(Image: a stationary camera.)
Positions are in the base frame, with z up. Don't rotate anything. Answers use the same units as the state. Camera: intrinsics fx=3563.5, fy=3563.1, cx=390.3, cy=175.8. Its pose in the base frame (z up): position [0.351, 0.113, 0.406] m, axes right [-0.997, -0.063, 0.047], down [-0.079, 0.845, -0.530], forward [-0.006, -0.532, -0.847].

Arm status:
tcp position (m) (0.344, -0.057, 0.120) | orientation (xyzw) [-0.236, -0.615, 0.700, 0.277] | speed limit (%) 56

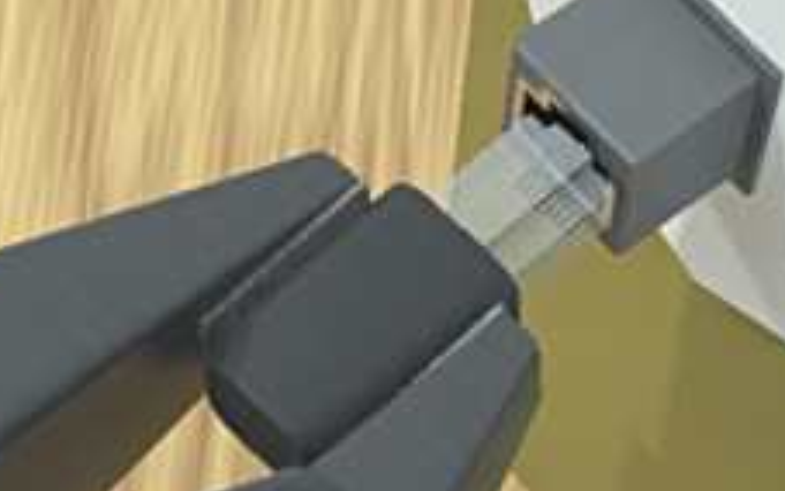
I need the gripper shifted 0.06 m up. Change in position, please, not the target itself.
(0.000, 0.000, 0.060)
